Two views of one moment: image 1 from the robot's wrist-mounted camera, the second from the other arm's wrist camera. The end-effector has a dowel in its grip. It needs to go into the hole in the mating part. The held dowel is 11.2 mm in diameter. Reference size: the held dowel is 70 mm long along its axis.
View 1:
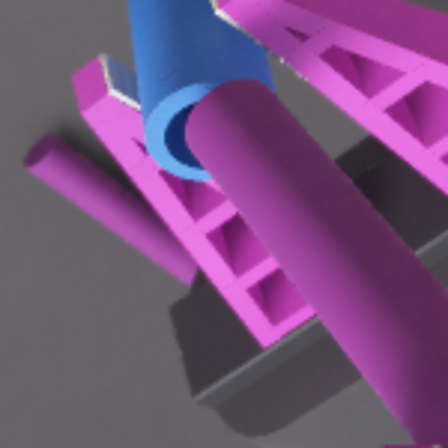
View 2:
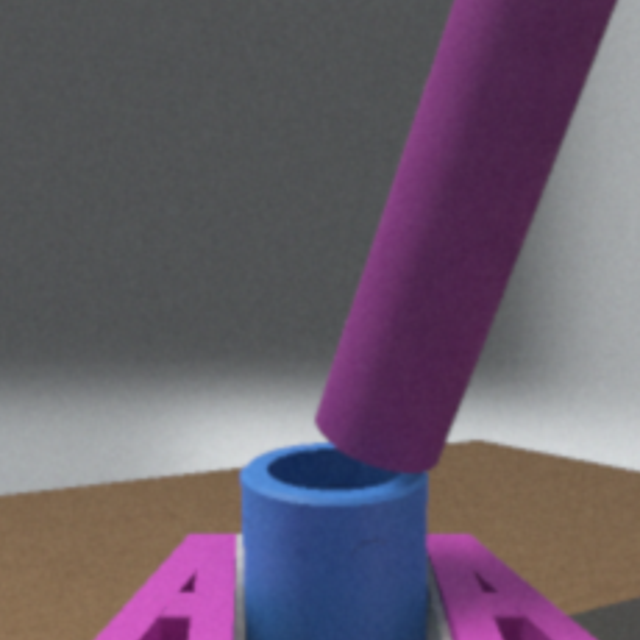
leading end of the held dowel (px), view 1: (231, 120)
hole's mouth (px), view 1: (215, 135)
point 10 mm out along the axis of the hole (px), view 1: (226, 197)
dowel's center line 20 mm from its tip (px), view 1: (322, 230)
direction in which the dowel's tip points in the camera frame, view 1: [-0.59, -0.60, 0.54]
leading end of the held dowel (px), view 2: (377, 437)
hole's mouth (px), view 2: (333, 468)
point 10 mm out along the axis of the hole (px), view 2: (333, 352)
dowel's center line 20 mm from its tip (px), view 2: (455, 220)
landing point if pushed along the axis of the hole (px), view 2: (377, 460)
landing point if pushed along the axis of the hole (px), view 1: (229, 108)

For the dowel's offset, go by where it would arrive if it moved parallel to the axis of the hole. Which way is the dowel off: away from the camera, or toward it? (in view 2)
away

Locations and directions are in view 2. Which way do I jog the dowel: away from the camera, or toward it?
toward

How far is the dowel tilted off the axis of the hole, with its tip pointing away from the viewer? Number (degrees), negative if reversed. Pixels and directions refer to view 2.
9

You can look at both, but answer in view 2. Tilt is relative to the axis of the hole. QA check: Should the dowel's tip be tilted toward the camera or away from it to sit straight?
The tip should be tilted 9° toward the camera.
